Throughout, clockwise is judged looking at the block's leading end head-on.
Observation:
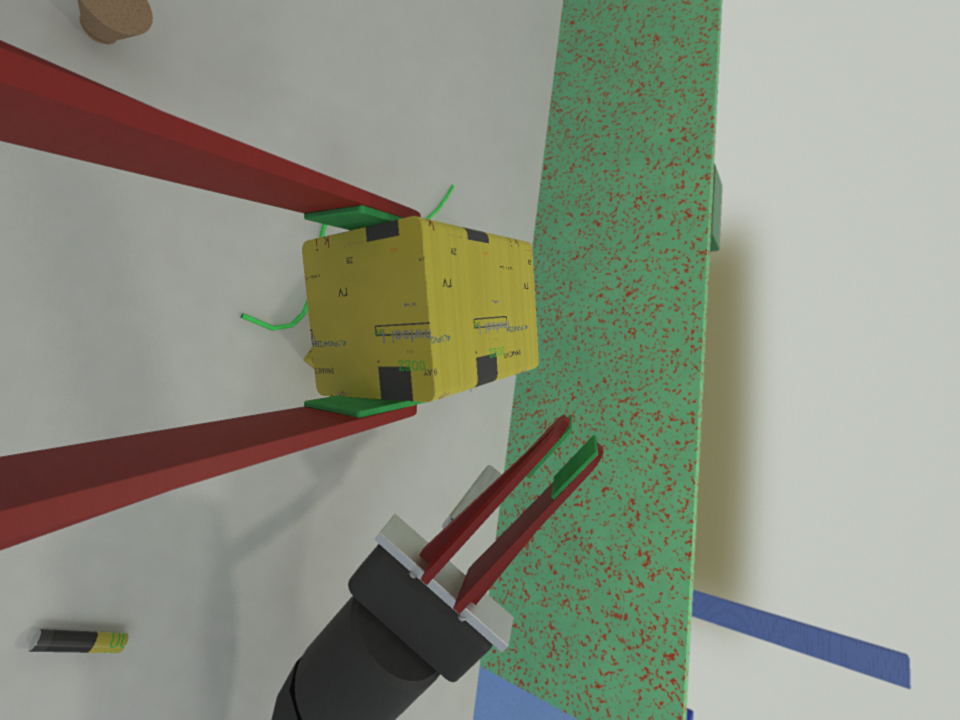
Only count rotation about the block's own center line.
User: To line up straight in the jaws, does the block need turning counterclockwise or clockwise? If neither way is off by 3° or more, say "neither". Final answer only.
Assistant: Counterclockwise
